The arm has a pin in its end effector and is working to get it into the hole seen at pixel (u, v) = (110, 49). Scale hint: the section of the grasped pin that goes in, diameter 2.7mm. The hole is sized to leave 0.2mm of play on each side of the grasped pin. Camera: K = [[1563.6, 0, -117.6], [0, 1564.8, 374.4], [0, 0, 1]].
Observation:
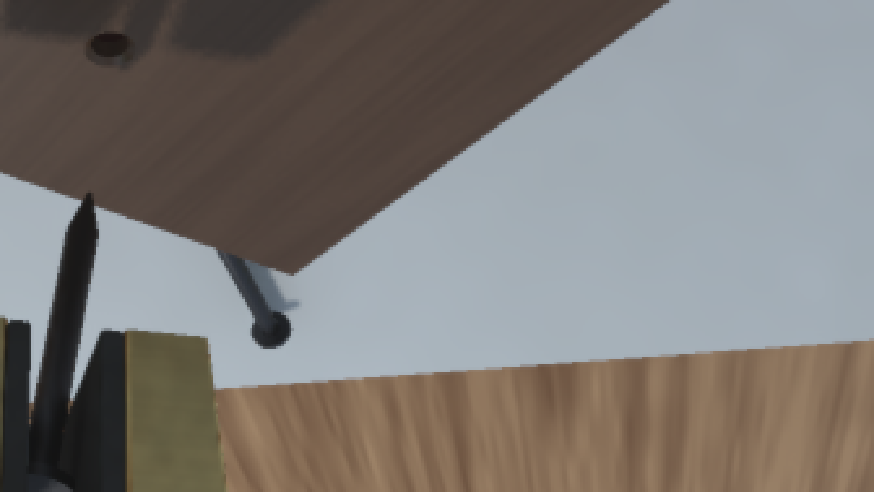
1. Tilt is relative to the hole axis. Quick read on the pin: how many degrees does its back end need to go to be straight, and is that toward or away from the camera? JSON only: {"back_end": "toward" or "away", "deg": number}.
{"back_end": "away", "deg": 2}
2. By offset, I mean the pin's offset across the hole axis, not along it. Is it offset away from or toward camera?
Away
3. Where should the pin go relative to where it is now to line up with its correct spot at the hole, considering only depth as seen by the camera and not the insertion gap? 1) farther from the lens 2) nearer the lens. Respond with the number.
2
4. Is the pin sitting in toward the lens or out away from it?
out
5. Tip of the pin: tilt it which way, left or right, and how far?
8° to the left
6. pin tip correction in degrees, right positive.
-8
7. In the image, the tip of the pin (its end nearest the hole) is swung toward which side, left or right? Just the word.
right
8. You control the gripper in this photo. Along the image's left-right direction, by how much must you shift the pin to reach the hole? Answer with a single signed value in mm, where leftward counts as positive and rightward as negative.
-2 mm
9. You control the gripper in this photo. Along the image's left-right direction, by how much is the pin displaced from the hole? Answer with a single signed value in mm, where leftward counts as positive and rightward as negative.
+2 mm
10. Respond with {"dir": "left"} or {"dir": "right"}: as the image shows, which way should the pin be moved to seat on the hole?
{"dir": "right"}
